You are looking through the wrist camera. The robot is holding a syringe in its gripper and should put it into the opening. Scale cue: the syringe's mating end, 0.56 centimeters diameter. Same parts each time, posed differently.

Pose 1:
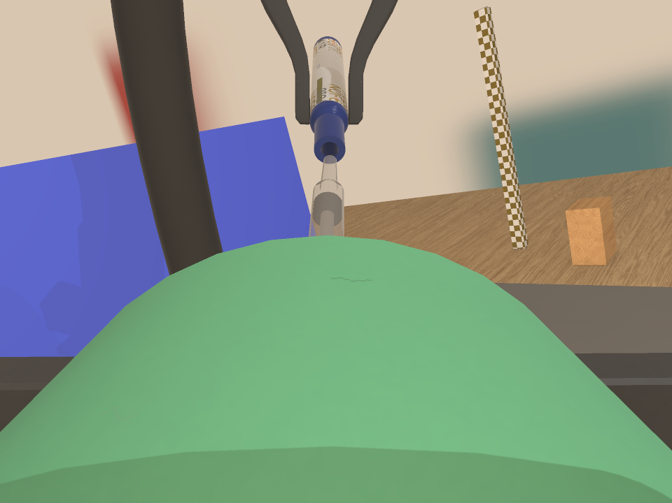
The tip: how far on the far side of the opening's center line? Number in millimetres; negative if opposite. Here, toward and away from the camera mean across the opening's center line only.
2.4
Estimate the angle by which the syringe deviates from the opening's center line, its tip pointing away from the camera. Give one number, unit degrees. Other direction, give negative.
0
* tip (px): [330, 160]
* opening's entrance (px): [329, 150]
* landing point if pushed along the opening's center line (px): [330, 156]

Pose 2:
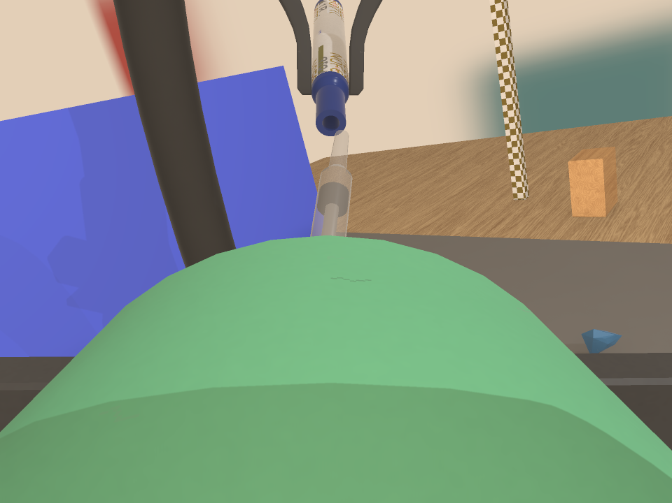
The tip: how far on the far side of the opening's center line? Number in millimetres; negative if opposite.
-5.2
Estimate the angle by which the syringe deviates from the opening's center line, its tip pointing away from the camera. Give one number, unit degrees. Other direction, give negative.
-6
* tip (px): [342, 135]
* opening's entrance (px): [330, 123]
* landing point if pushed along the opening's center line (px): [340, 109]

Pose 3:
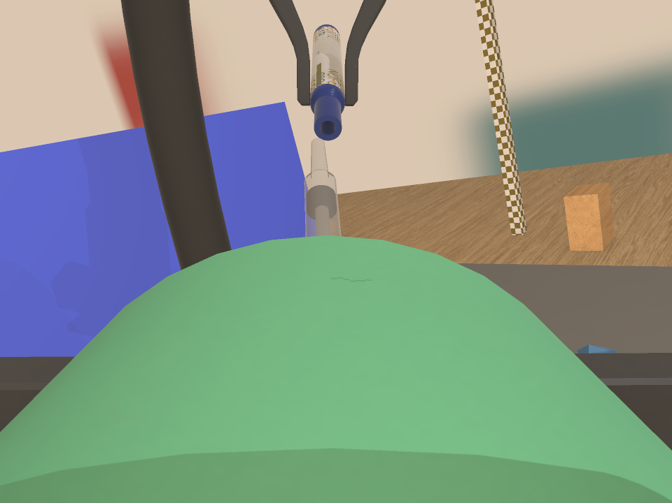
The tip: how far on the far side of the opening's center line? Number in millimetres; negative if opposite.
-8.6
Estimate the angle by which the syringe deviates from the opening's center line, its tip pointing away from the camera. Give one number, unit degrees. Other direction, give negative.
-7
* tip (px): [317, 143]
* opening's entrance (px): [327, 128]
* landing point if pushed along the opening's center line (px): [318, 107]

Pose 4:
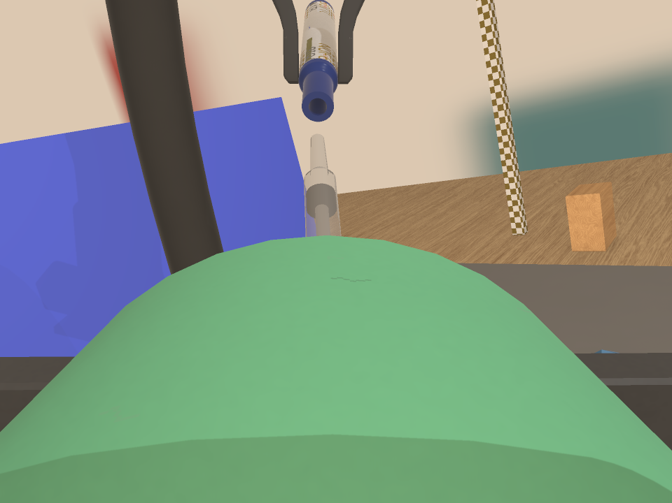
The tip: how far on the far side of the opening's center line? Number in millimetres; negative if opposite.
6.0
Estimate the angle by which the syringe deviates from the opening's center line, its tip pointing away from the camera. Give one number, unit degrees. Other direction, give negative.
-9
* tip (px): [317, 139]
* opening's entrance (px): [317, 106]
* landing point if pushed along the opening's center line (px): [317, 123]

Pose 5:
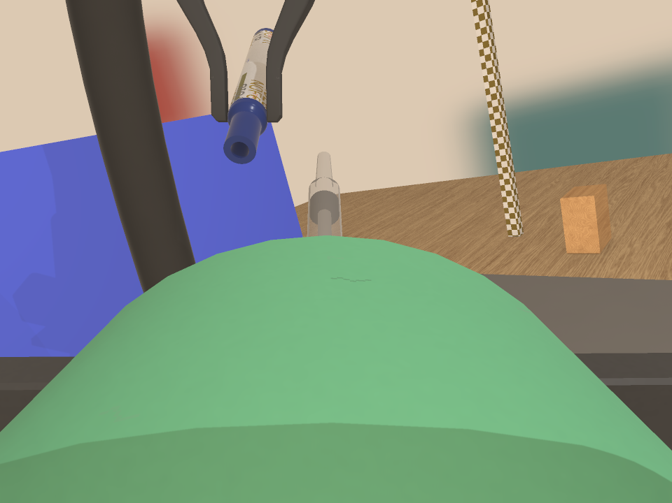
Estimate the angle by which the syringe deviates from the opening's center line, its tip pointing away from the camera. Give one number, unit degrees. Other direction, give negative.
0
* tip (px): [323, 157]
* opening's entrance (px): [239, 150]
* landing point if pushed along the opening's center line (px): [323, 157]
